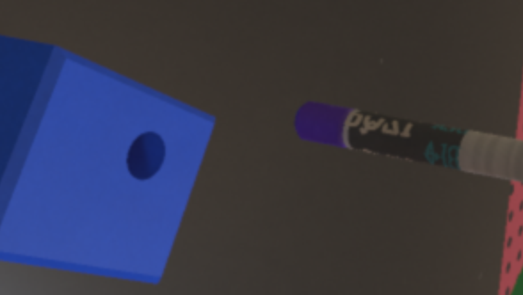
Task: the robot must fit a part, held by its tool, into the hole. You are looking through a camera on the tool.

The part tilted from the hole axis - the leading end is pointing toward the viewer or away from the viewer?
toward

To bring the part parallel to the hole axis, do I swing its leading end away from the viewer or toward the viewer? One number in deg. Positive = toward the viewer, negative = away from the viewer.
-2

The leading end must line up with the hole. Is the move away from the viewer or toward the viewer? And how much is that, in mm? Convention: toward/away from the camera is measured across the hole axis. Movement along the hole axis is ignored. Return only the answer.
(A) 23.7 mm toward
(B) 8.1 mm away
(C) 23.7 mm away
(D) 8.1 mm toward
A

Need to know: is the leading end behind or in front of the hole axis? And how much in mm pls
23.7 mm behind

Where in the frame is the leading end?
(303, 119)

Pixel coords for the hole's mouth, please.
(146, 155)

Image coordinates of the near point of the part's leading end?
(295, 117)

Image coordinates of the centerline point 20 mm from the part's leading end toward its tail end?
(396, 137)

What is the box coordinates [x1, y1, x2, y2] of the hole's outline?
[126, 131, 165, 180]

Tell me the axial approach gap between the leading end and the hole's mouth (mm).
12.0

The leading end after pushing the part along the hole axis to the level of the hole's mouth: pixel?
(250, 109)

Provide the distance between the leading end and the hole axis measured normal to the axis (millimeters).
26.6
